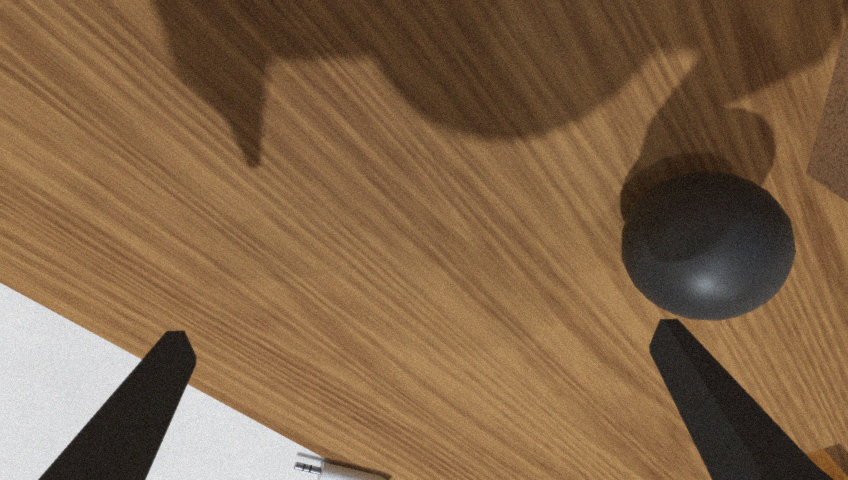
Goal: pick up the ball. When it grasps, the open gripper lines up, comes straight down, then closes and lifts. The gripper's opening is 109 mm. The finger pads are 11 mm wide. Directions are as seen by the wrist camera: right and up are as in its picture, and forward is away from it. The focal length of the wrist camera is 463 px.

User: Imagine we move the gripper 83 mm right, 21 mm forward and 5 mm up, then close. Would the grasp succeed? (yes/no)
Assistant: no

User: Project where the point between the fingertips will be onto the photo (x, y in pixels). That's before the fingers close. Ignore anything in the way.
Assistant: [717, 306]

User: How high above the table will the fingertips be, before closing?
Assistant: 35 mm

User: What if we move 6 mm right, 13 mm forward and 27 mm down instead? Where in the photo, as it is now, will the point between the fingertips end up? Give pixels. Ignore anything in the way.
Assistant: [447, 431]

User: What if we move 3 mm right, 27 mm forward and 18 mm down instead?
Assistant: [434, 378]
